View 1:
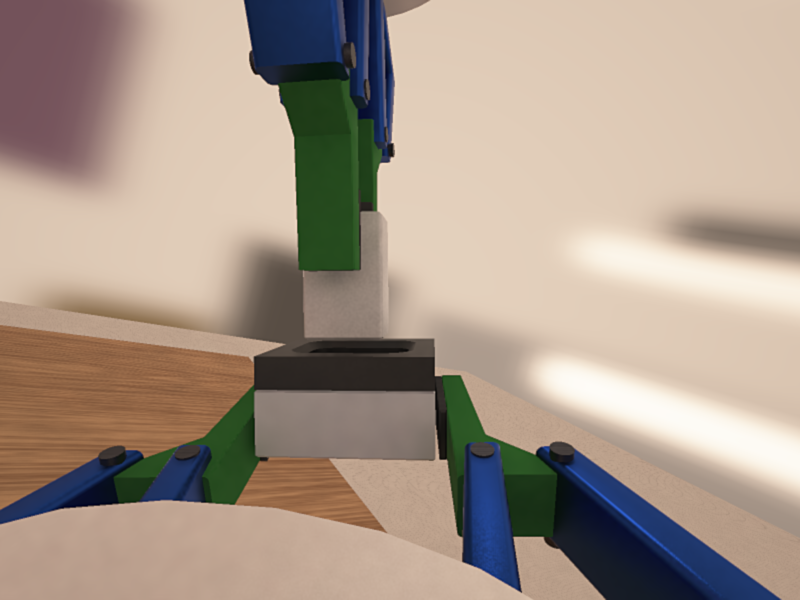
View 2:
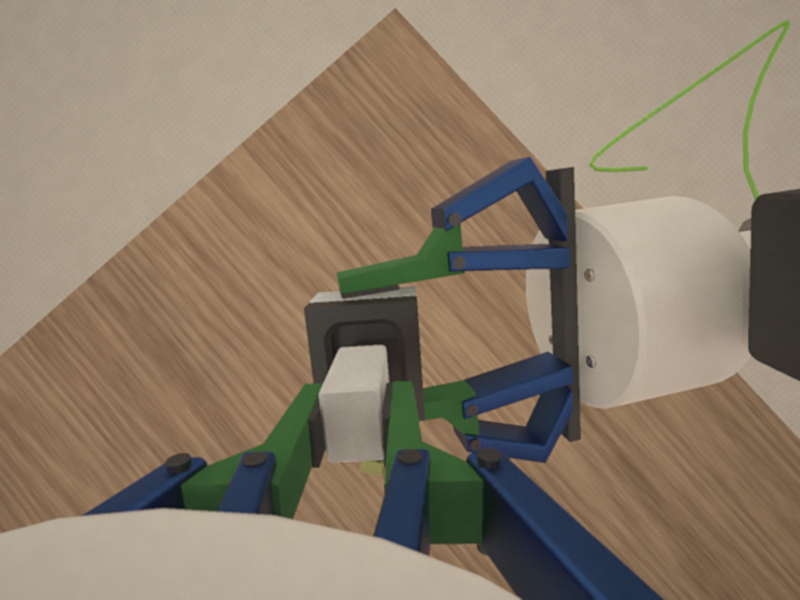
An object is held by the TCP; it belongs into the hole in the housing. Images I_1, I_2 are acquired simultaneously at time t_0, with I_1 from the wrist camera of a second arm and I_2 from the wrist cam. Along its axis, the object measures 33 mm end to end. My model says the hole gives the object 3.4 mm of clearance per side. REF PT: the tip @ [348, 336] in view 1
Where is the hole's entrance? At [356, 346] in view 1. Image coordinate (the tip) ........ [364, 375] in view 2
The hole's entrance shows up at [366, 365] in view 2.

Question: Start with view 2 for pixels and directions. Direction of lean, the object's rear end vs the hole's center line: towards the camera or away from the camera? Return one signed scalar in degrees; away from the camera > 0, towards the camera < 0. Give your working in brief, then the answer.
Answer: If it were straight, the object would be seen about 24° from end-on
It's seen about 24° from end-on
Its rear end leans 24 - 24 = 0°
Answer: 0
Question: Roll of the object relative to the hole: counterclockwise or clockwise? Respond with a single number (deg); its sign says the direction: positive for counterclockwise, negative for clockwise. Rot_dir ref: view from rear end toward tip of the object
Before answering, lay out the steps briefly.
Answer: Across its tip, its midline runs from [343, 376] to [386, 374]
Matched to the hole, that would run from [343, 376] to [386, 374]
So it's rolled about 0°
Answer: 0
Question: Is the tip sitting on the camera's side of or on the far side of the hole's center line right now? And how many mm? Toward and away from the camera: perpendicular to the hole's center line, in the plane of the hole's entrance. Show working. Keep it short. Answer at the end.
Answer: View 2: tip at [364, 375], hole at [366, 365]
View 1: tip at [348, 336], hole at [356, 346]
Let g be the gap along the axis, d the offset away from view 2's camera, and s the offset to the right in view 2
s ≈ 0.3 mm
In view 2 it looks 3.2 mm out along the axis: 0.39 g + 0.92 d = 3.2
In view 1 it looks 2.5 mm out along the axis: 0.99 g + 0.06 d - 0.11 s = 2.5
Solving: g = 2.4 mm, d = 2.5 mm
Answer: far side, 2.5 mm
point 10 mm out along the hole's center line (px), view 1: [356, 309]
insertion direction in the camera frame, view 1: [0.01, 1.00, 0.03]
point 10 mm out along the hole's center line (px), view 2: [363, 378]
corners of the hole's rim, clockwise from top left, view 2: [328, 328], [396, 324], [402, 401], [337, 405]
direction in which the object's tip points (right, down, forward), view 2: [0.02, -0.23, 0.97]
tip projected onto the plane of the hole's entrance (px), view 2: [365, 372]
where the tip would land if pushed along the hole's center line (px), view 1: [348, 345]
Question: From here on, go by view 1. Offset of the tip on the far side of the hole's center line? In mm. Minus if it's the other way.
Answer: 0.9
